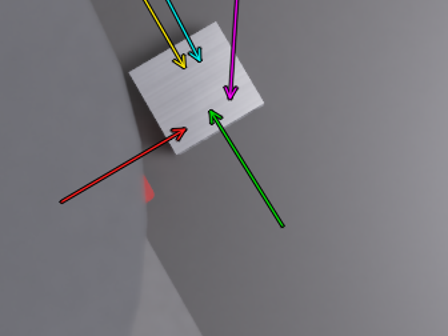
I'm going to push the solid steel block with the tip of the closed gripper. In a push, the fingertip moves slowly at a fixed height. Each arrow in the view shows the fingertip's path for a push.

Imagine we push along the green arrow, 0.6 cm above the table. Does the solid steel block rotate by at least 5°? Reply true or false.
false
